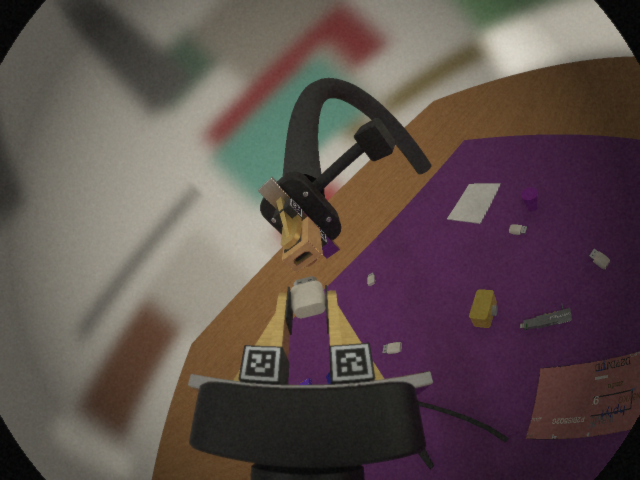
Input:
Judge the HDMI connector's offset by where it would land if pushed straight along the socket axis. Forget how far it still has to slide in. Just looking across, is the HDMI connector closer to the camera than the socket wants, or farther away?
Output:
closer

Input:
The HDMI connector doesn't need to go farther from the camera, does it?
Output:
Yes, it does.

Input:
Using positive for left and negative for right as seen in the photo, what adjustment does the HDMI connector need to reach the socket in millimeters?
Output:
+2.1 mm

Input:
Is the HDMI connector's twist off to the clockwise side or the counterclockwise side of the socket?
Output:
clockwise

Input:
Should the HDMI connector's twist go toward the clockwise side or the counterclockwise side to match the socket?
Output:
counterclockwise

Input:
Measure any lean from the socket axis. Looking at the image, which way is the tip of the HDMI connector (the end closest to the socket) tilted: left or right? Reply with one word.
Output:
left

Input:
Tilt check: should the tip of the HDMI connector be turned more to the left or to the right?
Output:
right

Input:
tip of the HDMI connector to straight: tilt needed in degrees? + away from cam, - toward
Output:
-13°
